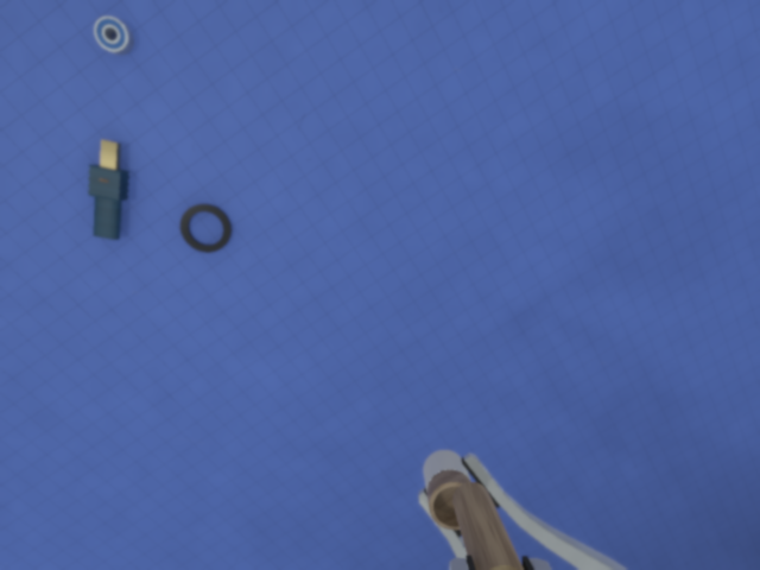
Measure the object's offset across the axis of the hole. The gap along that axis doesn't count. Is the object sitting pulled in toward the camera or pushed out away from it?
Pulled in toward the camera, 7.0 mm.
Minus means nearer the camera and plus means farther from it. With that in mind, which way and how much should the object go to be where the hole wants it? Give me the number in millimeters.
+7.0 mm
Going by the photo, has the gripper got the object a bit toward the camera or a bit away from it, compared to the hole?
A bit toward the camera, 7.0 mm.
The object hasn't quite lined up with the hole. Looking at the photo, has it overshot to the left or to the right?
It has overshot to the right.
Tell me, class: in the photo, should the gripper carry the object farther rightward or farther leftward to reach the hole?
It should carry it farther leftward.
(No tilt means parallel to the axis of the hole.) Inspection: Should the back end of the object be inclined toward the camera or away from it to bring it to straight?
The back end should be inclined 2° away from the camera.
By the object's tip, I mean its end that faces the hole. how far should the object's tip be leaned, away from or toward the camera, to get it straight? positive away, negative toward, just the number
-2°
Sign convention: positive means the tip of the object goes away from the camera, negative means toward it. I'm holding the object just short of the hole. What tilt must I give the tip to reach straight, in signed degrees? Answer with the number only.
-2
